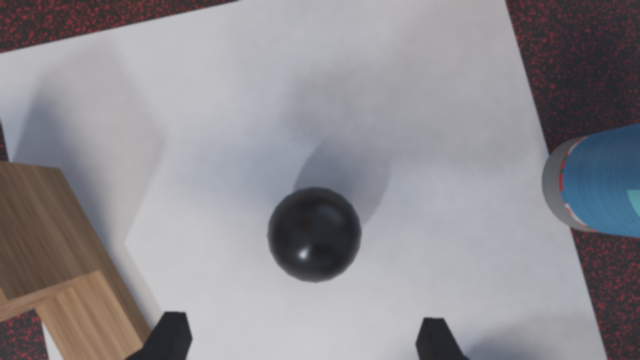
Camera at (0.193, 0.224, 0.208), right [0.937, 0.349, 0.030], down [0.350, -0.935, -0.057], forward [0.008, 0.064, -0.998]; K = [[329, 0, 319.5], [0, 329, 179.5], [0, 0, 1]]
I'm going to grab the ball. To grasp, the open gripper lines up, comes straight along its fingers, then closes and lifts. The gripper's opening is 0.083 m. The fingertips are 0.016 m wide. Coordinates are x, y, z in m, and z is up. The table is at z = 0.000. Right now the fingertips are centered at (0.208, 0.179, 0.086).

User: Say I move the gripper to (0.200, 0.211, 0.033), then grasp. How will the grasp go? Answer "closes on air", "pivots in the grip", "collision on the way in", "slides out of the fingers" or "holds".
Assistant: holds
